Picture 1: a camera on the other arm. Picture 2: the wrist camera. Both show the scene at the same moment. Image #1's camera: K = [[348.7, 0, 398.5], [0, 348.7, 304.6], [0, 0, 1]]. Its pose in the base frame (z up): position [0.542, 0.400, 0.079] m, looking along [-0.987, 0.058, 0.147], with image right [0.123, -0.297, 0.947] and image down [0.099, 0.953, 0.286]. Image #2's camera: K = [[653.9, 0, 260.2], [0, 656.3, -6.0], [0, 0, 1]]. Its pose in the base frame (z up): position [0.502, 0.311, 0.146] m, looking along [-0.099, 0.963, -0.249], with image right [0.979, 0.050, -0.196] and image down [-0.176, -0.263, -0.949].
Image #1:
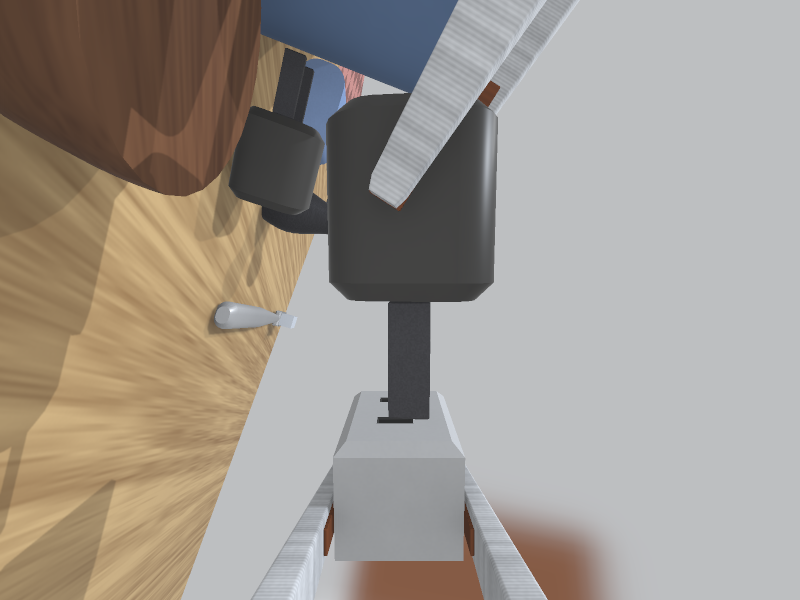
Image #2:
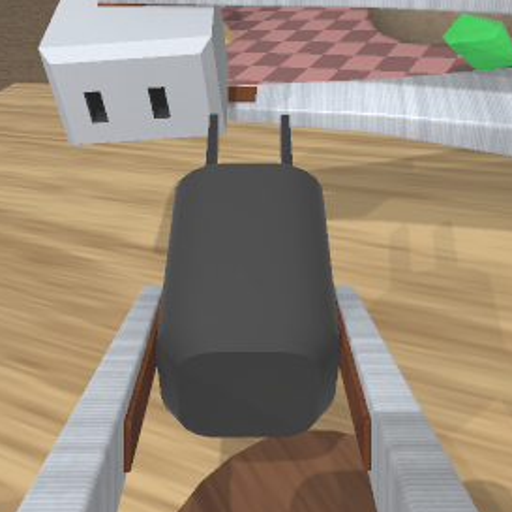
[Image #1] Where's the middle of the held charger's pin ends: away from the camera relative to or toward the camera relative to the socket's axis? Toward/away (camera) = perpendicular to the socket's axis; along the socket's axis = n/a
Toward
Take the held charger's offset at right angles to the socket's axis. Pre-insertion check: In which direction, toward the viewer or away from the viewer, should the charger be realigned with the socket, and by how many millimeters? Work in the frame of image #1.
Away from the viewer, 24.7 mm
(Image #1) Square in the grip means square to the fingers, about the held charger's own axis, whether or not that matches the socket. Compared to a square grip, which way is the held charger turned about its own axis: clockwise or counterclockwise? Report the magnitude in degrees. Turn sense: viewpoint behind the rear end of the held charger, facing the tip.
0°
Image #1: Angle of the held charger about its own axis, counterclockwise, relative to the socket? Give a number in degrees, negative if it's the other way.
-5
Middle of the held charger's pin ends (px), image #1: [411, 402]
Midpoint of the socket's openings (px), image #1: [395, 409]
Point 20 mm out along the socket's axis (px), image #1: [395, 328]
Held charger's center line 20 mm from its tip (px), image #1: [411, 286]
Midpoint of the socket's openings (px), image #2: [127, 105]
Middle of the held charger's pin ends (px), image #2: [249, 125]
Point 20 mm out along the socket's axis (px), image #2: [109, 183]
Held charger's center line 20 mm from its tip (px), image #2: [249, 216]
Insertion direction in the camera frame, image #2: [-0.01, -0.54, 0.84]
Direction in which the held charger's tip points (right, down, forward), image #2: [-0.01, -0.54, 0.84]
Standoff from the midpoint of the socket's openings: 11.3 mm
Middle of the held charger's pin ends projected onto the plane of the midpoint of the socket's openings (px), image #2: [249, 85]
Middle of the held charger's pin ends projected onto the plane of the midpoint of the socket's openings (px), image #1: [411, 464]
